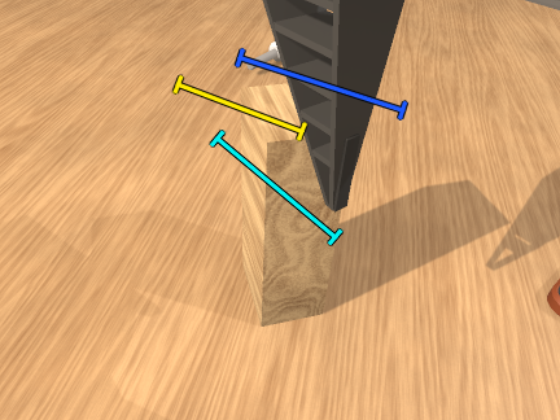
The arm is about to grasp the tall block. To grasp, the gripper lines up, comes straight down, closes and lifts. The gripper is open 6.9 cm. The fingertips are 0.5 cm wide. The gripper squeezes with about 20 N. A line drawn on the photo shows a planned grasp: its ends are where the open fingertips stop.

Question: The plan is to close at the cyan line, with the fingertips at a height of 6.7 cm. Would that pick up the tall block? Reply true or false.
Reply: true
